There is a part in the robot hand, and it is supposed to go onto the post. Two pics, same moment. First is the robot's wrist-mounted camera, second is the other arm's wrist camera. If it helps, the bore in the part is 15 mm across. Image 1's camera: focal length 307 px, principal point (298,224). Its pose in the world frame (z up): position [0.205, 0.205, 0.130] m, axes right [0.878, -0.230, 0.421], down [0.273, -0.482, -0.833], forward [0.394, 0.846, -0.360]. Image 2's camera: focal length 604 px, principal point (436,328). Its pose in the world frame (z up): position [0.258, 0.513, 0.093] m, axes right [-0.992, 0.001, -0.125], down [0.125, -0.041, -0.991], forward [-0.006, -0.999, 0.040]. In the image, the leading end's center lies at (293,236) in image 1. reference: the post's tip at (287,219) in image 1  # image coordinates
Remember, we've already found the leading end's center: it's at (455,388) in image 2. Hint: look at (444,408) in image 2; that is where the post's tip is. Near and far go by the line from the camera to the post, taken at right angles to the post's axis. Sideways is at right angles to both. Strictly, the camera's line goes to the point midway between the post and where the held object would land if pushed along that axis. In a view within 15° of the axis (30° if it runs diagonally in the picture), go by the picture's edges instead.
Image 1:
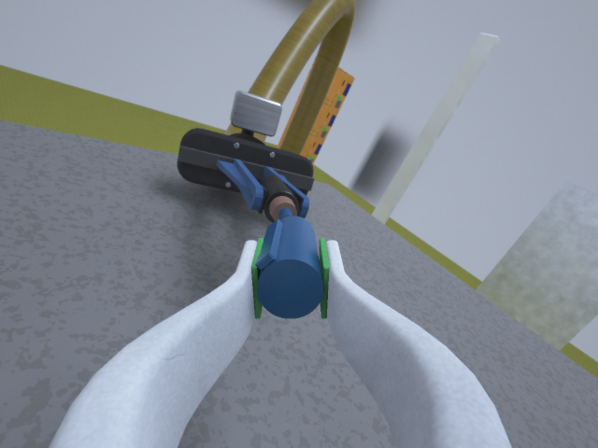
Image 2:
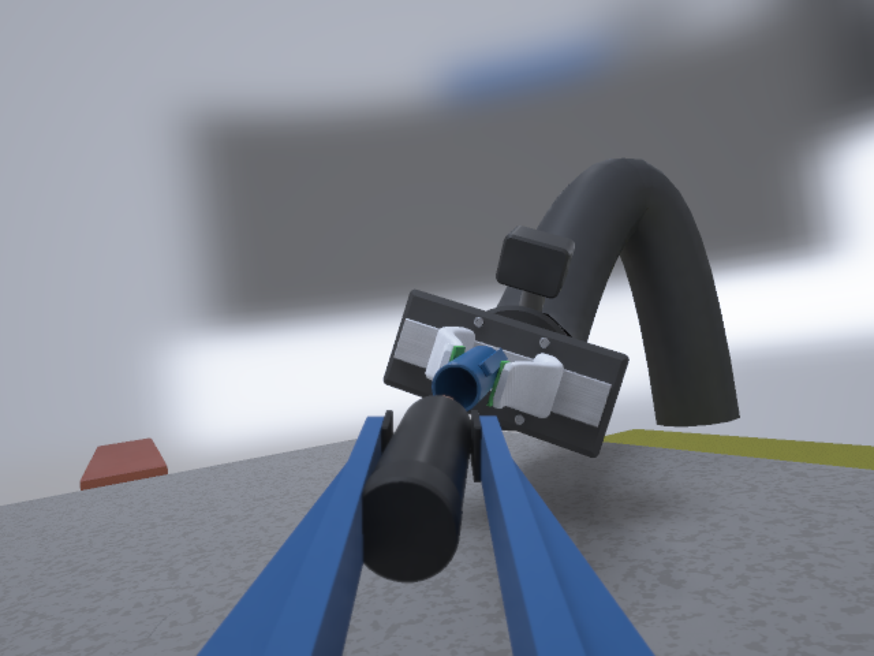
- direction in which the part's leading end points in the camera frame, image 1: [0.00, -0.28, 0.96]
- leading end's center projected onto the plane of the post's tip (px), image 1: (284,218)
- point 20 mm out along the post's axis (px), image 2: (449,392)
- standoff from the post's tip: 26 mm
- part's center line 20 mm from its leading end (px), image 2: (469,377)
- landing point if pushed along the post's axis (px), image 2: (449,409)
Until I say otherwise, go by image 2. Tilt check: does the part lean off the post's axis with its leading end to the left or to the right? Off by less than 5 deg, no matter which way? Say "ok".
left
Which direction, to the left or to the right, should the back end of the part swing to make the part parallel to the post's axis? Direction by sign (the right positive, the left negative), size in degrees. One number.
-11
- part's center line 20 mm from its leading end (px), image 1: (292,255)
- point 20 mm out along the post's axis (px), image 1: (294,232)
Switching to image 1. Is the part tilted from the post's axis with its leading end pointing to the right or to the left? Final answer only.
right
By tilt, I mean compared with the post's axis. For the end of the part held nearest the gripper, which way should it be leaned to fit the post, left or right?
right
